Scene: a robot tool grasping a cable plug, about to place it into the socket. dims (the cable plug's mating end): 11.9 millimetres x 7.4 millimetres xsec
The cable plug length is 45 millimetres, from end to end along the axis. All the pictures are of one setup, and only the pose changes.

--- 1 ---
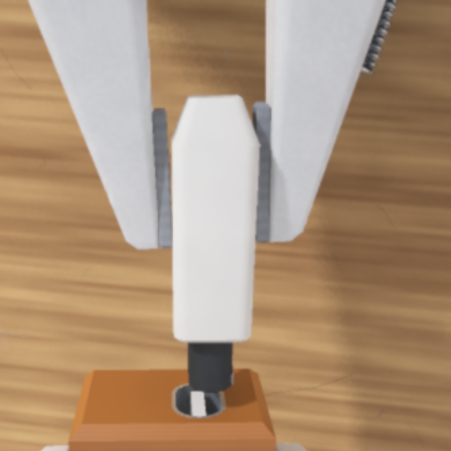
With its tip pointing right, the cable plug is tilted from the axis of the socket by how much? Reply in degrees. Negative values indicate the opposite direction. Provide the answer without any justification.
0
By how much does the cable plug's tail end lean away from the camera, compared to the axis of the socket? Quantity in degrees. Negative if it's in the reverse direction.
1
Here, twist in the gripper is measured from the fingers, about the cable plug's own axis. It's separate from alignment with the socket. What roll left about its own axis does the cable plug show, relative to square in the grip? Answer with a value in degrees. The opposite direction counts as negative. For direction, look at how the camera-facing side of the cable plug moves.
0
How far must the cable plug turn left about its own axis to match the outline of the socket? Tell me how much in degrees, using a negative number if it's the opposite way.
0
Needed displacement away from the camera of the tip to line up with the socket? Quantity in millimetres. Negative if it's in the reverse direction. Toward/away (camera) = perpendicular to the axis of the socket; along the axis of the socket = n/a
-0.3
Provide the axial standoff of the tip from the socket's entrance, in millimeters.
4.1 mm

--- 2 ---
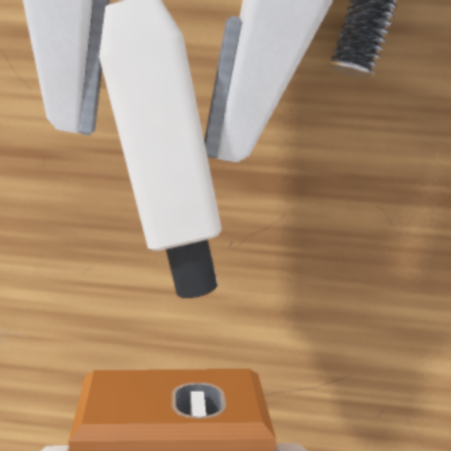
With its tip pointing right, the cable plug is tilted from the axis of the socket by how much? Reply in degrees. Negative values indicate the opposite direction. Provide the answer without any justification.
13
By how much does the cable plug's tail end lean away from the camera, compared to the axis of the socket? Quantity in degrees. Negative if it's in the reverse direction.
-1
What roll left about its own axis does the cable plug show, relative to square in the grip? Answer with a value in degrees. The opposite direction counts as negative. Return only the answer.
0
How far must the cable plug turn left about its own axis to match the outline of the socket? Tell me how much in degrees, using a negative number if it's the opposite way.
0
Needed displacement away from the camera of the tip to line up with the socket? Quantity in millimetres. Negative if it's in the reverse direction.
-9.6
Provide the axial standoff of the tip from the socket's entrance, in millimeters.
17.8 mm

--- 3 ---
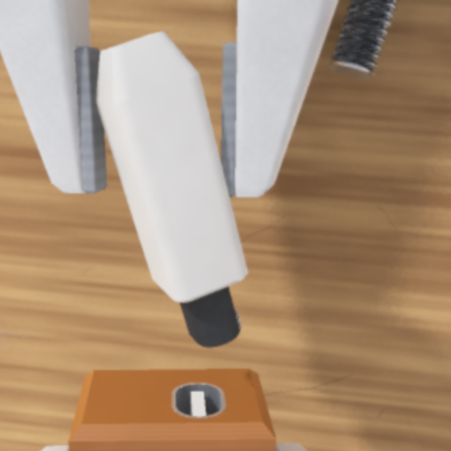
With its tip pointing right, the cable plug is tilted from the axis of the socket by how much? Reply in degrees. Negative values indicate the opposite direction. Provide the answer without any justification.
16
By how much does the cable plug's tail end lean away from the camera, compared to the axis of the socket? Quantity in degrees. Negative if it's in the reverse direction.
-4
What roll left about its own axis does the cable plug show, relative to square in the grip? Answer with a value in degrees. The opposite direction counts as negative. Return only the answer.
-31
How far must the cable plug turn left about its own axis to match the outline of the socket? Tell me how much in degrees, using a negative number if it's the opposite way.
16
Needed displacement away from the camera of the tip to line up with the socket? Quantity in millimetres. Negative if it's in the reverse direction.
0.5
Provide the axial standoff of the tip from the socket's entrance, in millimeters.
13.0 mm

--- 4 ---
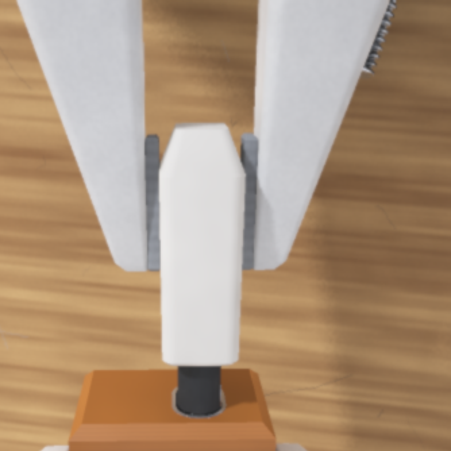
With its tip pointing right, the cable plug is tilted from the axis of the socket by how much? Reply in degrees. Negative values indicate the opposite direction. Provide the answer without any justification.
0
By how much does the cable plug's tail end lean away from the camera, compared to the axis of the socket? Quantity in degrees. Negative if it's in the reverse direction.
0
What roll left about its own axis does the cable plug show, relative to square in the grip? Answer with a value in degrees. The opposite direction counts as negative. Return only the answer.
0
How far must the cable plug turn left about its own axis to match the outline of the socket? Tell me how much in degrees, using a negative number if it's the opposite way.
0
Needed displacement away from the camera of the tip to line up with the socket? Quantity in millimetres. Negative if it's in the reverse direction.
0.0
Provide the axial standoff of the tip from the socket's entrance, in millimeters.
0.1 mm

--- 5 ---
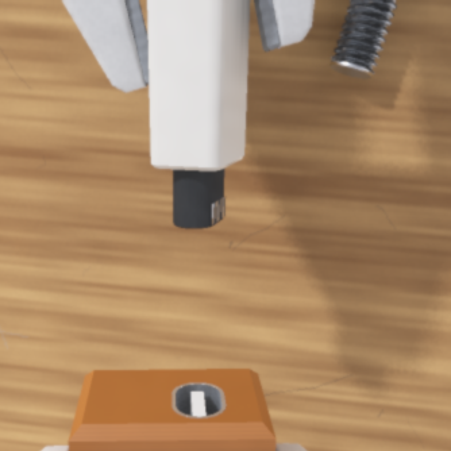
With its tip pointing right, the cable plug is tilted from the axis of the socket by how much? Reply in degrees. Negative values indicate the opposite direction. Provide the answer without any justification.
0
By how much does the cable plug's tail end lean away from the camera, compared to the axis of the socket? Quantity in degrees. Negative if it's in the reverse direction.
0
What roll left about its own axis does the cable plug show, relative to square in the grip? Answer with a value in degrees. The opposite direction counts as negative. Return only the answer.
22
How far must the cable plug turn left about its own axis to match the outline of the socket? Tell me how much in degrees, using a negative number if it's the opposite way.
-21
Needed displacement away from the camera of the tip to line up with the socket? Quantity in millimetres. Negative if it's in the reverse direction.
-14.2
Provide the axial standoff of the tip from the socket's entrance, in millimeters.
28.3 mm

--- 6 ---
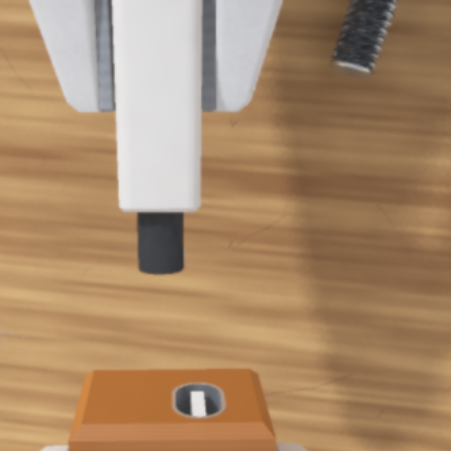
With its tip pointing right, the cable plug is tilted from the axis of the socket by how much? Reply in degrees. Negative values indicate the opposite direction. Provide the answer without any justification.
0
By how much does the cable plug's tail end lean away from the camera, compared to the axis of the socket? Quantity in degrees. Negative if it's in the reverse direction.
5
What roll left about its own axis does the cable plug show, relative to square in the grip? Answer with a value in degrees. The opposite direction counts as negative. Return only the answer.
-8
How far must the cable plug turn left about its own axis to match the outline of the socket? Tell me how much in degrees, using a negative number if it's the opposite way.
0
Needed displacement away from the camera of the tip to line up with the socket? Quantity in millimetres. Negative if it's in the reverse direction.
-3.5
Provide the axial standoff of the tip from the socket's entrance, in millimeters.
23.1 mm

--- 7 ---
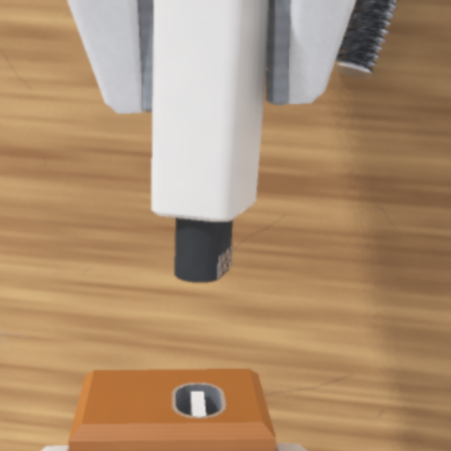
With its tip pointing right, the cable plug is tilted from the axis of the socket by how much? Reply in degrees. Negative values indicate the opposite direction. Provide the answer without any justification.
-2
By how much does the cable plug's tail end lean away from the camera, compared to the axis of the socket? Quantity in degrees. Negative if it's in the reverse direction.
0
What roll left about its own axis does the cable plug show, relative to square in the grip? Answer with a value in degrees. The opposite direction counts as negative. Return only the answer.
25
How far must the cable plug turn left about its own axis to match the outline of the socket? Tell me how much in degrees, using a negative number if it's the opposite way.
-21
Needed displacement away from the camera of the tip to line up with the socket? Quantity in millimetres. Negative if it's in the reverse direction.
2.5
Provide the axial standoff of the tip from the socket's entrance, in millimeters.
24.0 mm
